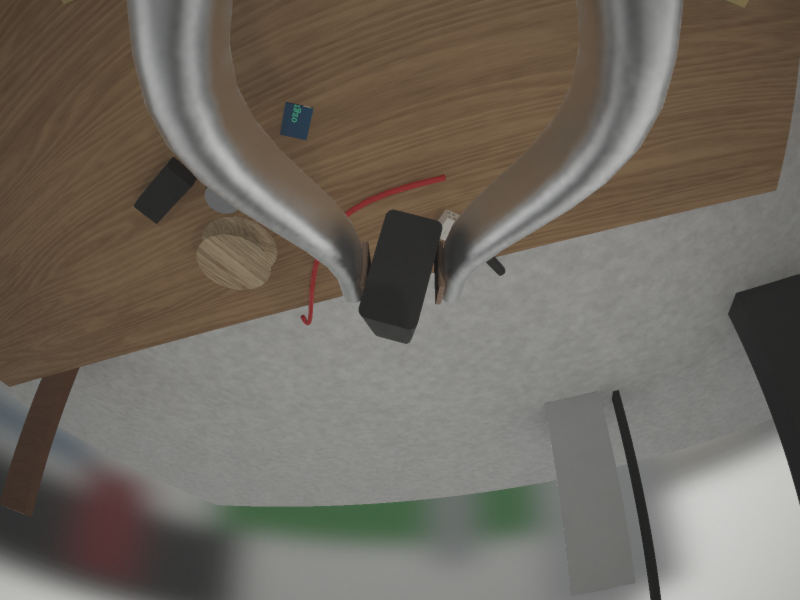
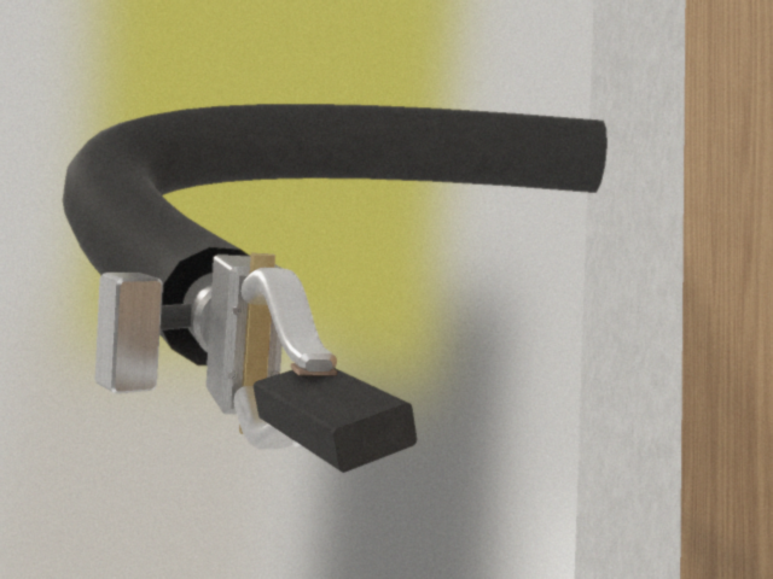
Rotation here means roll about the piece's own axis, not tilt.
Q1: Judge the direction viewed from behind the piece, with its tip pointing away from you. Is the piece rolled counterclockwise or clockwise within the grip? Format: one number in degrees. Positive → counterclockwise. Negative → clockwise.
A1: -15.0
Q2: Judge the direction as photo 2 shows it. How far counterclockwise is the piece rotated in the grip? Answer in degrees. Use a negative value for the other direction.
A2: +15.0
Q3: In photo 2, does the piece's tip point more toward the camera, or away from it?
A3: toward
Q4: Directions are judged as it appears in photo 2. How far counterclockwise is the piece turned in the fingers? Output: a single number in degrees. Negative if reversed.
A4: +15.0
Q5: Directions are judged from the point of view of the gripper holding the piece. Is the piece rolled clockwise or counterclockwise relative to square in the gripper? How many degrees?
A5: clockwise, 15.0°
